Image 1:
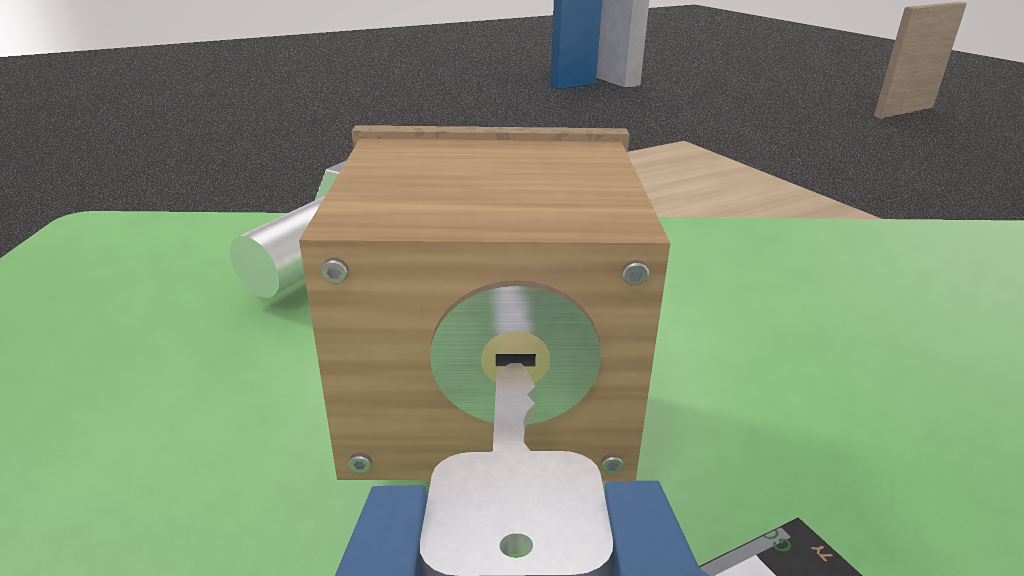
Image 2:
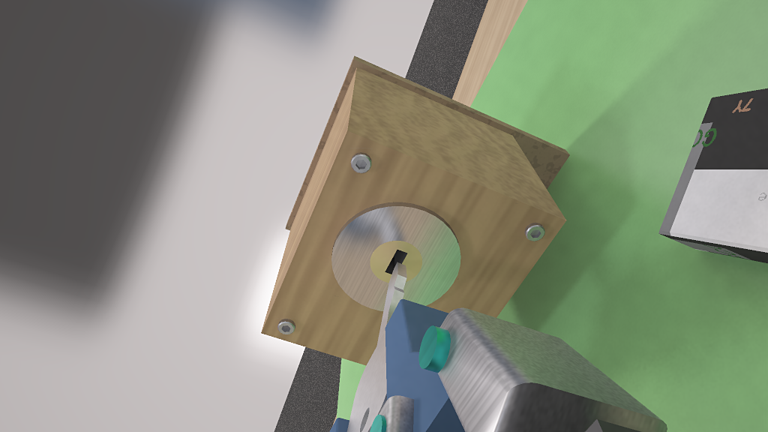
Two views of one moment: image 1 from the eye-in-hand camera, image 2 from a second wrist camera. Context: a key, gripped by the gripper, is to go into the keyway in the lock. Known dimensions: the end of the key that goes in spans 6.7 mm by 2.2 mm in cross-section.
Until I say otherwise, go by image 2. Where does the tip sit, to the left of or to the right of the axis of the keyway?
Right
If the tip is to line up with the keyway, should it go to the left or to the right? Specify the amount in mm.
Left, 0.8 mm
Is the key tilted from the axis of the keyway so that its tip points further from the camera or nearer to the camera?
Further
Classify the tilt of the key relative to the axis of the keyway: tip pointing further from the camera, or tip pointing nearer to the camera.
Further
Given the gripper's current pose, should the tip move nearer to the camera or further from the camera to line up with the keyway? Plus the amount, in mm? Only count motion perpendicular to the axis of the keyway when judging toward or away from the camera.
Nearer, 0.4 mm
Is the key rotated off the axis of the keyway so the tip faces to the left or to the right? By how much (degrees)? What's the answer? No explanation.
Right, 7 deg
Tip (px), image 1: (515, 368)
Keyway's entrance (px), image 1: (515, 360)
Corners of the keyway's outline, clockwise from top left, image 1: (495, 353), (535, 354), (535, 366), (495, 366)
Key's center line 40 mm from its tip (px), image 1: (516, 521)
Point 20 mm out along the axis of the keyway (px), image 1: (517, 435)
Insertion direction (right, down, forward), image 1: [-0.01, -0.50, 0.87]
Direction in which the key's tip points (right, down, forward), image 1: [0.00, -0.38, 0.93]
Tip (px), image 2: (399, 267)
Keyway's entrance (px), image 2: (396, 262)
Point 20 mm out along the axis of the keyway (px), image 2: (399, 318)
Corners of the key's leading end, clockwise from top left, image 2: (397, 262), (405, 265), (402, 271), (394, 268)
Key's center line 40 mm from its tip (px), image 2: (378, 395)
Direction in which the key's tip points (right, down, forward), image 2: [0.12, -0.46, 0.88]
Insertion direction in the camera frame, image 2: [-0.01, -0.50, 0.87]
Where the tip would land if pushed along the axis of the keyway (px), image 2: (399, 263)
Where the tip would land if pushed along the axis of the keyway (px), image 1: (515, 364)
